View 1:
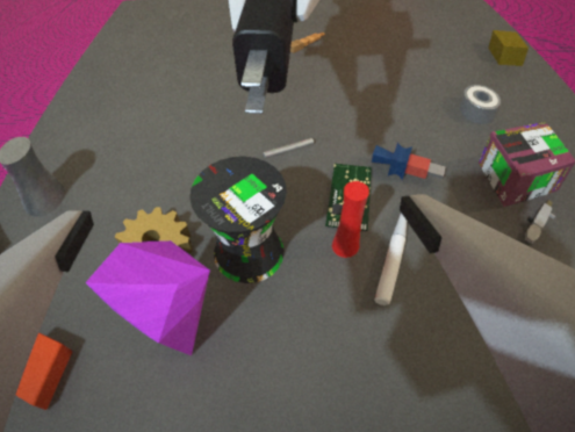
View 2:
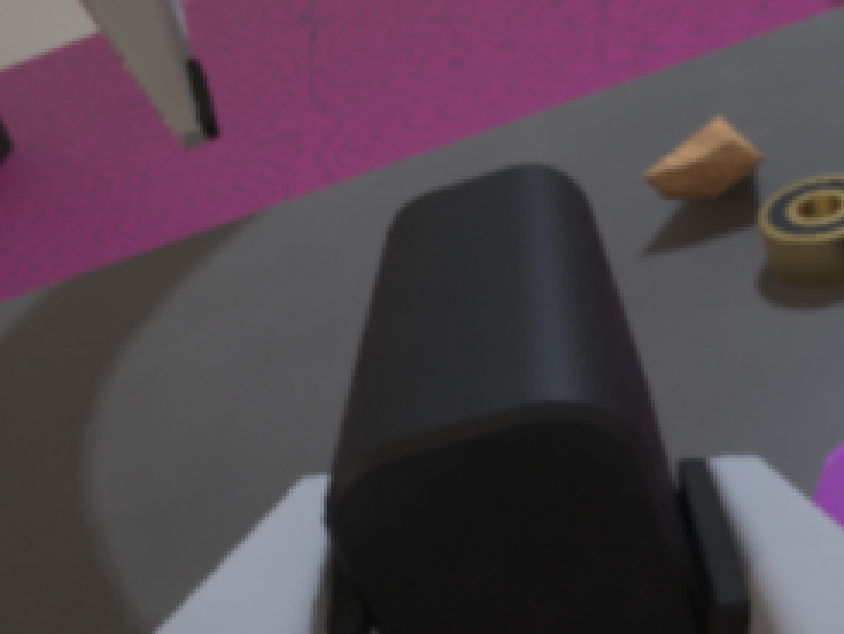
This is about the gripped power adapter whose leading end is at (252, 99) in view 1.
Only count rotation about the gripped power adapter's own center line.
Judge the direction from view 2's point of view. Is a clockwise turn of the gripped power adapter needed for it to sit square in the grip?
yes
